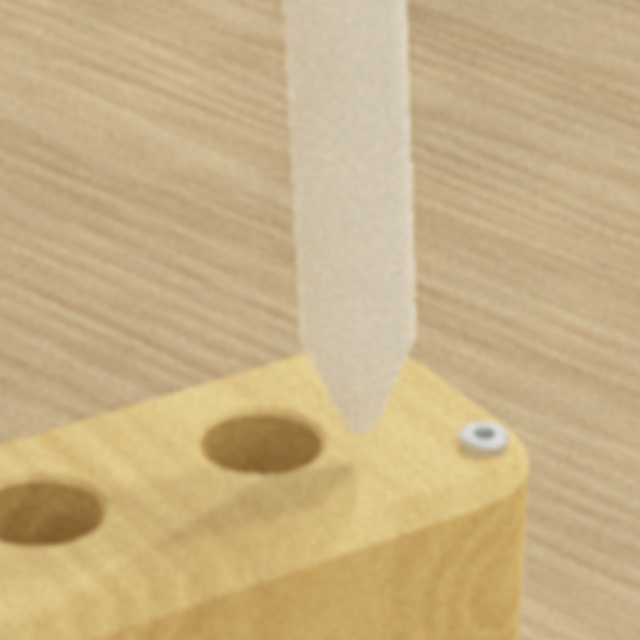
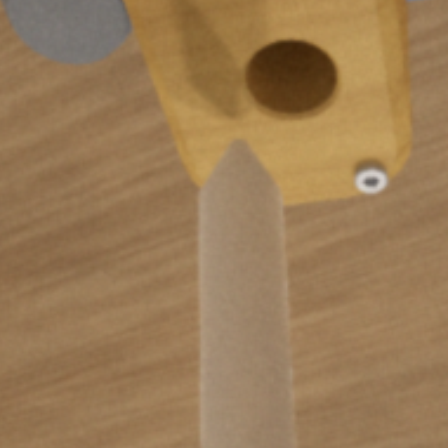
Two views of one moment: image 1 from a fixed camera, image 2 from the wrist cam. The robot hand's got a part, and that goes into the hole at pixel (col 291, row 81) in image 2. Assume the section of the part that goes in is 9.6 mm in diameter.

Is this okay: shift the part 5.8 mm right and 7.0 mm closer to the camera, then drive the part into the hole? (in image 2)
Not yet. Swing the part's back end 3.3° left and 2.7° farther from the camera, pivoting on its tip. Then make that move, and guide it straight in.
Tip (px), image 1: (361, 427)
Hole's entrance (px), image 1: (261, 439)
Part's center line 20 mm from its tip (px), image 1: (353, 211)
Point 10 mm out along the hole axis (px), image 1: (262, 337)
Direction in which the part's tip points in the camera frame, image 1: [0.05, 0.89, 0.46]
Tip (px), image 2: (238, 146)
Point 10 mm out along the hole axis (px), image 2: (289, 147)
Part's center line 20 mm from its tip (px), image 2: (243, 276)
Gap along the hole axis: 3.3 mm
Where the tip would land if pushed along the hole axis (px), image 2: (239, 126)
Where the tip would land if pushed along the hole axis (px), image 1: (360, 460)
